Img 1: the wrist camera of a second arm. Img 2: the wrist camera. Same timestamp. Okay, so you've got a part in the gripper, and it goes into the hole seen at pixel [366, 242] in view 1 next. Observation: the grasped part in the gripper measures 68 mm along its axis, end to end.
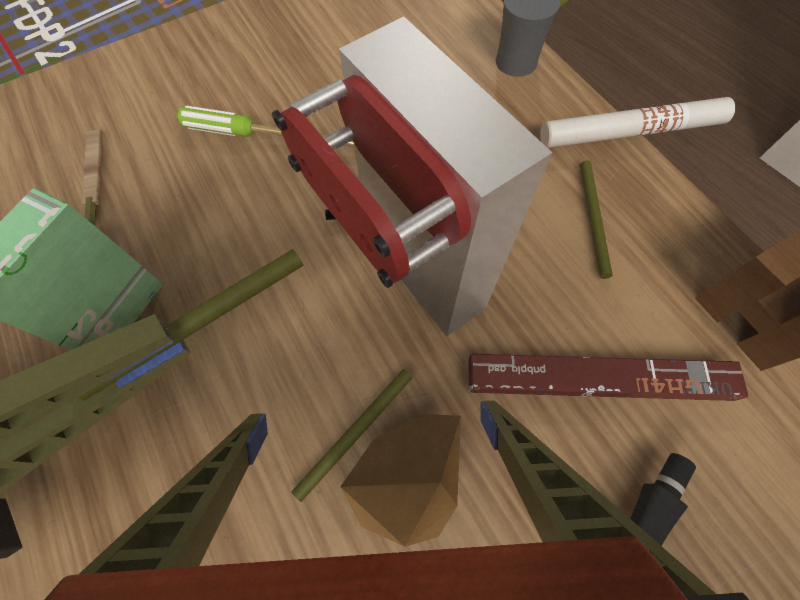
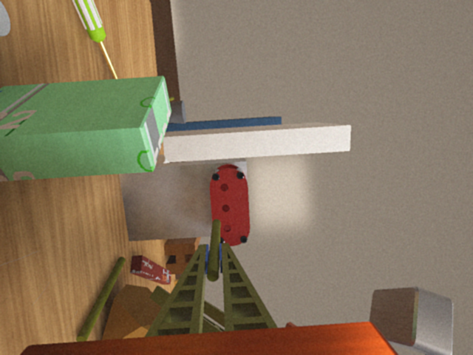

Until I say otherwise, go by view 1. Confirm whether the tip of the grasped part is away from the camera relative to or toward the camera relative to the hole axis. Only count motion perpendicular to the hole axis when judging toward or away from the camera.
Away
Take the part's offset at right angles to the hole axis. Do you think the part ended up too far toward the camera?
No
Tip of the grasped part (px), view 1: (298, 257)
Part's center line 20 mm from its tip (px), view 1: (238, 293)
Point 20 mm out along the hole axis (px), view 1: (306, 280)
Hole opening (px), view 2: (227, 228)
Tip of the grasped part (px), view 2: (216, 222)
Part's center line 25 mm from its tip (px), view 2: (215, 237)
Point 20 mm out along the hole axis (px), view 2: (227, 239)
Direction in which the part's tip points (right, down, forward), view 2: [-0.02, -0.21, 0.98]
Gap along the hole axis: 17.5 mm
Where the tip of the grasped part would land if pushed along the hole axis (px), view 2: (217, 214)
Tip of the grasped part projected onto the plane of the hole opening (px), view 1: (347, 227)
